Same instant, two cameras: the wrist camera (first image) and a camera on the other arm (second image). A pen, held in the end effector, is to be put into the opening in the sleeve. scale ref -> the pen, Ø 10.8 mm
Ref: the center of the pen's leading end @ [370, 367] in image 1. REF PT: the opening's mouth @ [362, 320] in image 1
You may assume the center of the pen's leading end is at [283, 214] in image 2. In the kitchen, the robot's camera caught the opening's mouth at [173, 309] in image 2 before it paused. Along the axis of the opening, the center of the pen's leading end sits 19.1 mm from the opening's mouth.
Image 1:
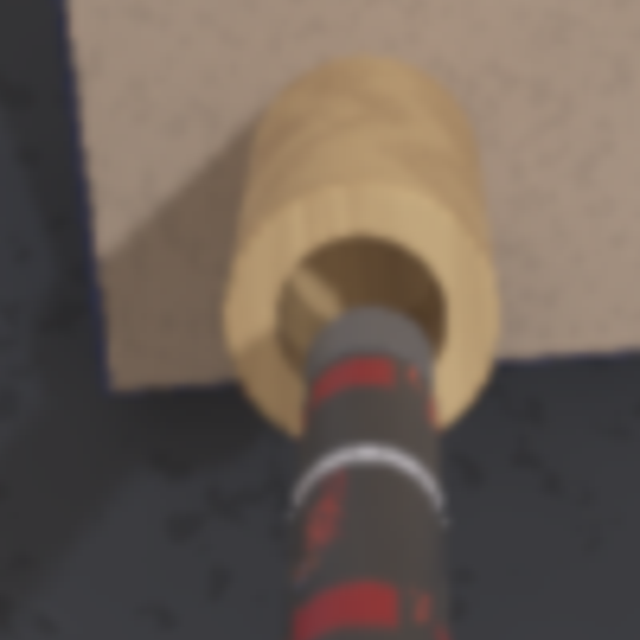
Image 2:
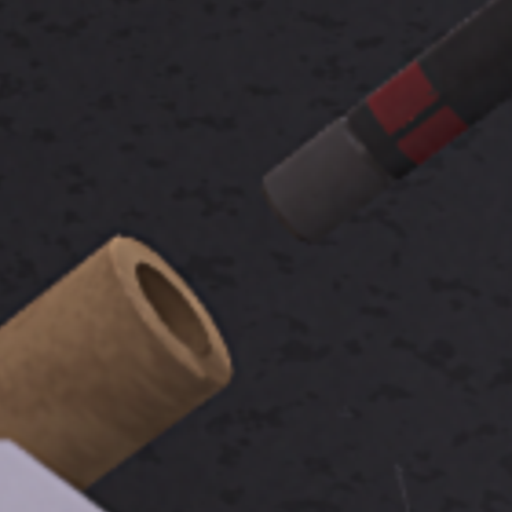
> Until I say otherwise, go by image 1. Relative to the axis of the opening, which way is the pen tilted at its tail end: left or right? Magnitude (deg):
0°

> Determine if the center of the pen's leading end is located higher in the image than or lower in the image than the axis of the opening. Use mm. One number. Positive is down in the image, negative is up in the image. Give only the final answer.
-0.8
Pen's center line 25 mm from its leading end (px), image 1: [368, 452]
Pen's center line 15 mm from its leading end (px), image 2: [378, 141]
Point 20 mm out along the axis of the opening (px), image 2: [294, 217]
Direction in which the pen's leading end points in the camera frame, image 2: [-0.71, 0.57, 0.41]
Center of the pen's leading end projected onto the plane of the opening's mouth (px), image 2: [168, 302]
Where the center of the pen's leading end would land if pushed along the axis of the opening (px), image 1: [371, 311]
